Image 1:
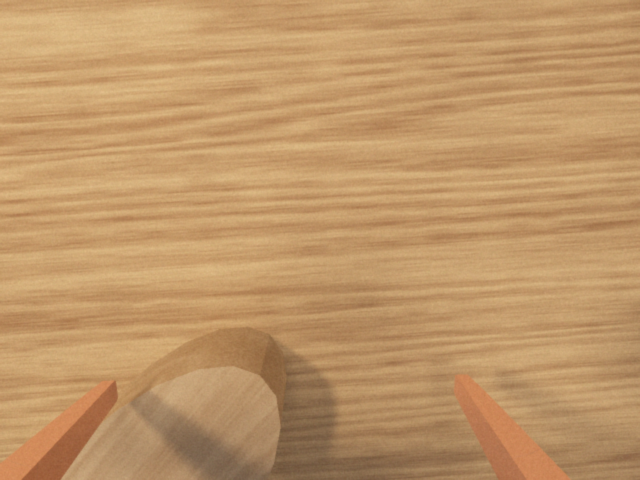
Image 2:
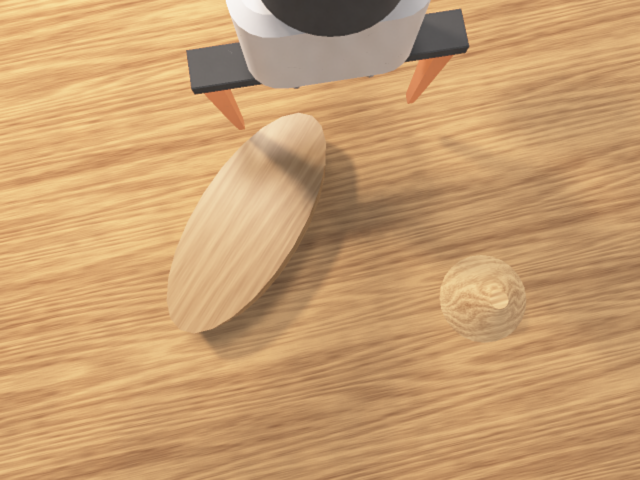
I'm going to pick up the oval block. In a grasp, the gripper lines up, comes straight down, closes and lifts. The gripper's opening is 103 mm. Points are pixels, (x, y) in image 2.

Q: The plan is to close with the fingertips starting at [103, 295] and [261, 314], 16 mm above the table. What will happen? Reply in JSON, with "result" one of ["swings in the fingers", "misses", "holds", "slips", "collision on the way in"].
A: {"result": "slips"}
